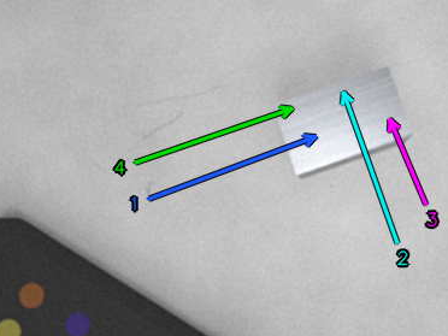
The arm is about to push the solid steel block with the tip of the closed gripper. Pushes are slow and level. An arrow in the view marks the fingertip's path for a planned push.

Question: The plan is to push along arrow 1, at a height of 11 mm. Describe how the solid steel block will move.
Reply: It slides along with almost no turn.
